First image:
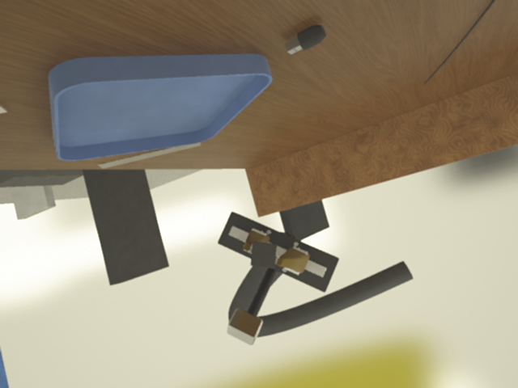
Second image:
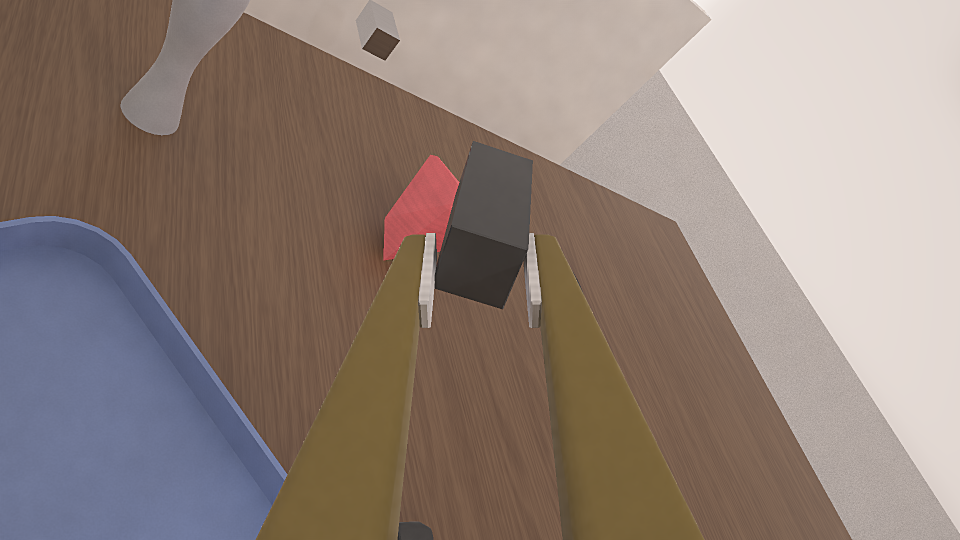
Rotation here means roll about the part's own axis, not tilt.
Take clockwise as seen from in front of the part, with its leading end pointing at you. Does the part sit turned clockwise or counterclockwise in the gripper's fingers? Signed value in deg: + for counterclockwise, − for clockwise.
17
